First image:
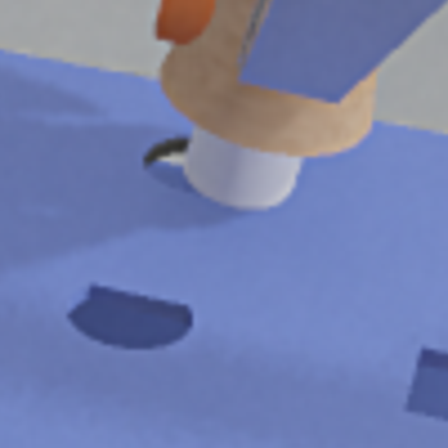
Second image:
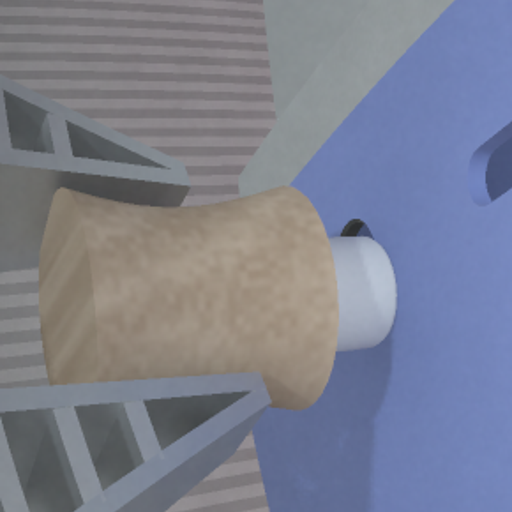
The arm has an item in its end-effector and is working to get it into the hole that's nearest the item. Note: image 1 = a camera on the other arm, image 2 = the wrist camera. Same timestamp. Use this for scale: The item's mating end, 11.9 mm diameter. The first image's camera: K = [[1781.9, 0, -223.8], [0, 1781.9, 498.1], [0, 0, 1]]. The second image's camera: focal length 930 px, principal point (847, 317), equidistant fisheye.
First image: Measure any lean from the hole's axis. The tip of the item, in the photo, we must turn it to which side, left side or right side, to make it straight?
right

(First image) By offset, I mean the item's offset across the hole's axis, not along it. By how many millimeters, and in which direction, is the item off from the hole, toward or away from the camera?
3.5 mm toward the camera

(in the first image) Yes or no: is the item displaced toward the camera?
Yes

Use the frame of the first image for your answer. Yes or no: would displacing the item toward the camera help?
No

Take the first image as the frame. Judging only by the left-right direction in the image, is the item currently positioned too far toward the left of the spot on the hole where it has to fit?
No

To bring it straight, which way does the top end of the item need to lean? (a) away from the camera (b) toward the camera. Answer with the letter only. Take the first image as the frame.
a

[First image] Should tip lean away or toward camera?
toward

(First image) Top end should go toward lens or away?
away
